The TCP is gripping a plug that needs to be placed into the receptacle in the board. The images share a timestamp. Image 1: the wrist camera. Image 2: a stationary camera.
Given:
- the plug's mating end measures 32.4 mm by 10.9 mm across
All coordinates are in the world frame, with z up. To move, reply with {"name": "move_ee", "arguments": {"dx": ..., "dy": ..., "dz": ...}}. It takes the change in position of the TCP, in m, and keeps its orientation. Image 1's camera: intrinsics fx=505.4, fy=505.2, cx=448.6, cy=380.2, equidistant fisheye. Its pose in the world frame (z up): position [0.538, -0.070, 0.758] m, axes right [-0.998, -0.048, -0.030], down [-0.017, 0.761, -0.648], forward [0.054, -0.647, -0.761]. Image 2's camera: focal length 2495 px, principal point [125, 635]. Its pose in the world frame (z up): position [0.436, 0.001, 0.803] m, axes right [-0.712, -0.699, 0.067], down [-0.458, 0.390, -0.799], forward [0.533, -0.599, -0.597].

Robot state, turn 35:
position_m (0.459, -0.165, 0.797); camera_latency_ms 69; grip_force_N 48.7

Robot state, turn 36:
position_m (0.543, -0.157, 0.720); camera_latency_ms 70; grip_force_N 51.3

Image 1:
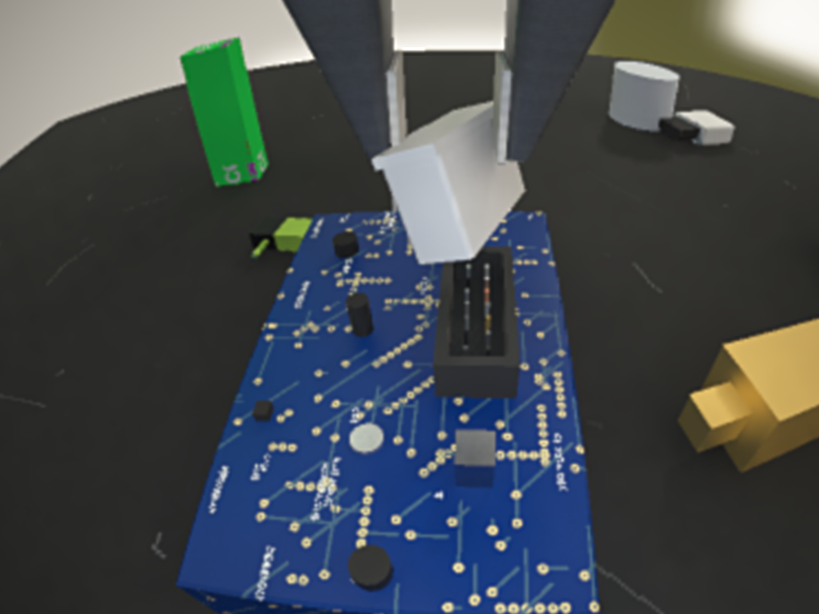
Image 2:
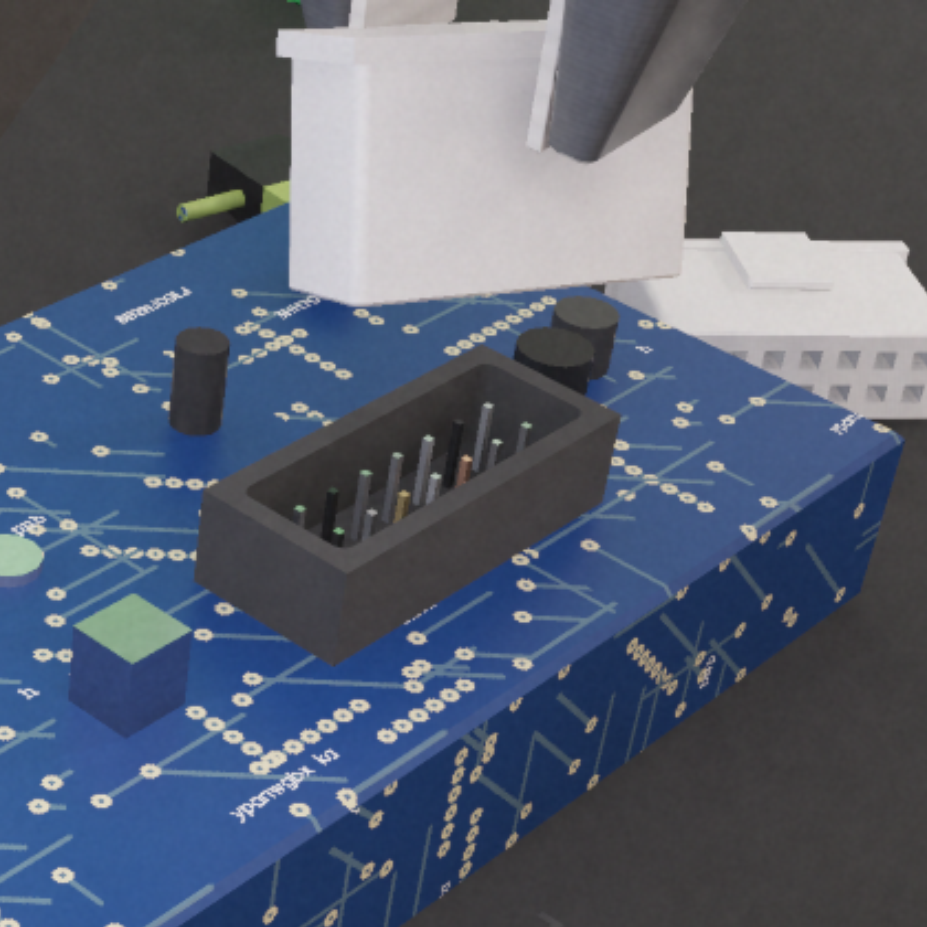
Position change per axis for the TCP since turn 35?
(0.084, 0.008, -0.077)
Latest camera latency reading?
70 ms
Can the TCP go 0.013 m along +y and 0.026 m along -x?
{"name": "move_ee", "arguments": {"dx": -0.026, "dy": 0.013, "dz": 0.000}}
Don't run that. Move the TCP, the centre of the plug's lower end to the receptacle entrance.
{"name": "move_ee", "arguments": {"dx": 0.000, "dy": 0.006, "dz": -0.014}}
